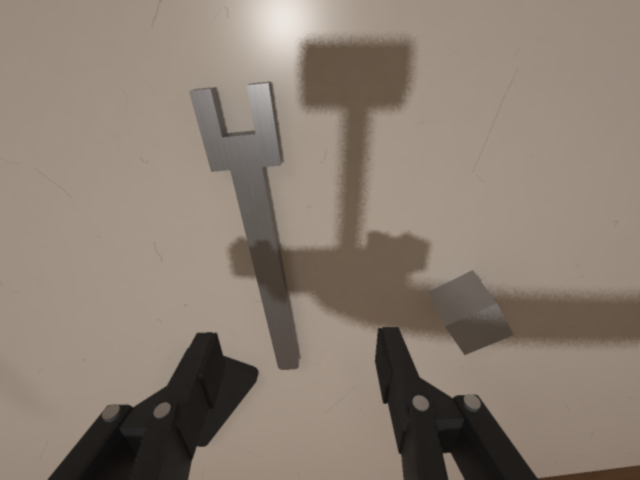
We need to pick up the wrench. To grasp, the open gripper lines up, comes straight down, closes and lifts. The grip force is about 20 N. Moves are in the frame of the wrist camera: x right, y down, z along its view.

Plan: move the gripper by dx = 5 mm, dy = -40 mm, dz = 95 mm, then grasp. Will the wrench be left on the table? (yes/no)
yes

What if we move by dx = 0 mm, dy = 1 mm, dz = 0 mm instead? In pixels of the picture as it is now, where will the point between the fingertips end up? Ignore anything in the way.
(299, 349)

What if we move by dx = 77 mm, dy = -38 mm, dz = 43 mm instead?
(447, 249)

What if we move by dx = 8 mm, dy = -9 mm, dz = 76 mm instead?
(319, 292)

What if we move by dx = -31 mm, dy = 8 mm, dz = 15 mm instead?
(233, 353)

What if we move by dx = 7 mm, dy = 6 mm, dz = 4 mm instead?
(317, 357)

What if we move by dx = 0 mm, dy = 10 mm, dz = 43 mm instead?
(304, 337)

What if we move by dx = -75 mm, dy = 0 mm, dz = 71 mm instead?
(187, 308)

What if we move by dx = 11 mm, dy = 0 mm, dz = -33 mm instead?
(329, 385)
